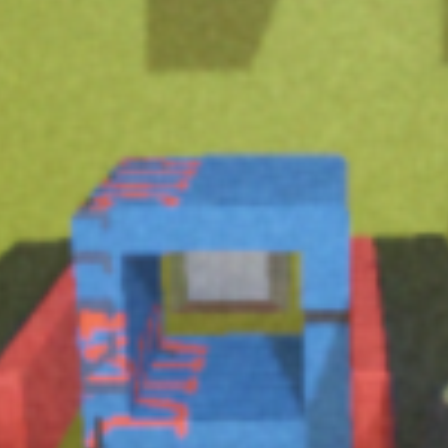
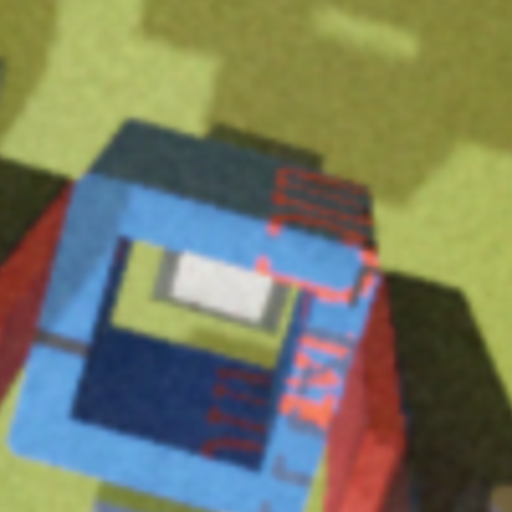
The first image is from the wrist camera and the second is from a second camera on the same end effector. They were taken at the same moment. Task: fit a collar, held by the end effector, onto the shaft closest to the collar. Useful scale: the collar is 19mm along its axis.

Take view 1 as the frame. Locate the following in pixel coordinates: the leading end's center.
[235, 264]

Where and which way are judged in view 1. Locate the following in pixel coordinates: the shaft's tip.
[226, 260]

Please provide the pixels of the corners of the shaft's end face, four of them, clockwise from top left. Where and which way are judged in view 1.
[185, 221], [266, 220], [268, 299], [187, 300]

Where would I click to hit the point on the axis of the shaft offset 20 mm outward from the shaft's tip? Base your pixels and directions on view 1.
[209, 317]

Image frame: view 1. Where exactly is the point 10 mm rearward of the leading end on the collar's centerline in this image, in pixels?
[225, 299]

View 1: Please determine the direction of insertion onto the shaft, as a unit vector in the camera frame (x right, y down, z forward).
[-0.01, -0.12, 0.99]

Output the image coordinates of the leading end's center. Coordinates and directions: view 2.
[215, 269]

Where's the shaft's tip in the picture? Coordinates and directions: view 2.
[227, 267]

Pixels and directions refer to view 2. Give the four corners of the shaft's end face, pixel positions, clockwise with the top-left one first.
[195, 213], [283, 239], [259, 321], [171, 295]

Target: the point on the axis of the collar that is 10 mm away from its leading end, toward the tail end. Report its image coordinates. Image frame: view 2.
[203, 310]

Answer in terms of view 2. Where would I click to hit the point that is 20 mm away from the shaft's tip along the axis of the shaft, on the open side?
[191, 373]

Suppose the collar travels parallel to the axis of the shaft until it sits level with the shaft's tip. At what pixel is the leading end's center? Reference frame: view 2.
[217, 263]

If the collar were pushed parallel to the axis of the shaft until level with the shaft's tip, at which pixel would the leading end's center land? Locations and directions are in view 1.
[236, 261]

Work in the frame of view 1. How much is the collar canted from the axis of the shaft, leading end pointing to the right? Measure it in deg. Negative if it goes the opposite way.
+2

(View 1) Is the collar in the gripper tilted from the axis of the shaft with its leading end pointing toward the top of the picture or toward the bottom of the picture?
up

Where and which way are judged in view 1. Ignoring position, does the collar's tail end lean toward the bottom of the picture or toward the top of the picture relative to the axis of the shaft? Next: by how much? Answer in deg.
down, 4 degrees
